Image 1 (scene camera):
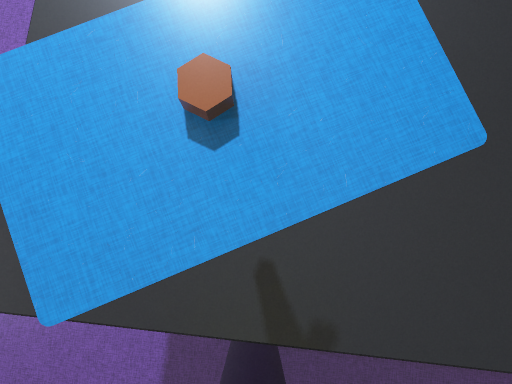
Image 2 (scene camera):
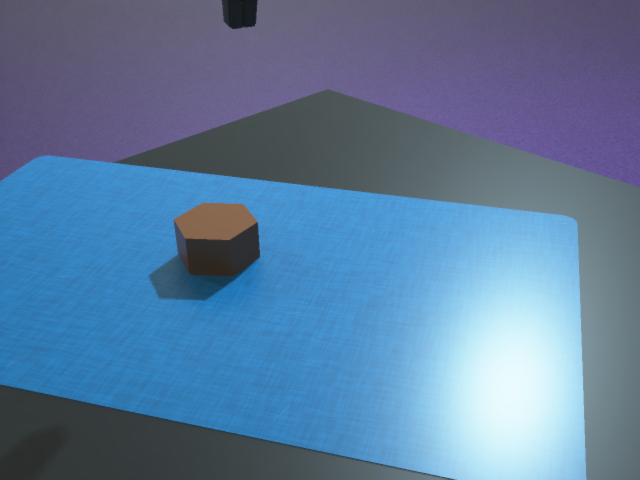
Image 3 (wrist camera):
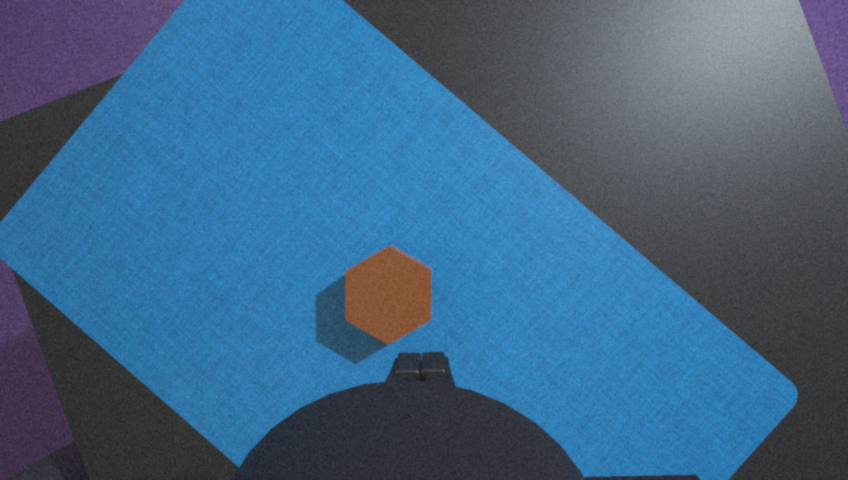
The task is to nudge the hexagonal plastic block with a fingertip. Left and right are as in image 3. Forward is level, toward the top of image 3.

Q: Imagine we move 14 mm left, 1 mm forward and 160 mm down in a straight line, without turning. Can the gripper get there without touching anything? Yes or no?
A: No
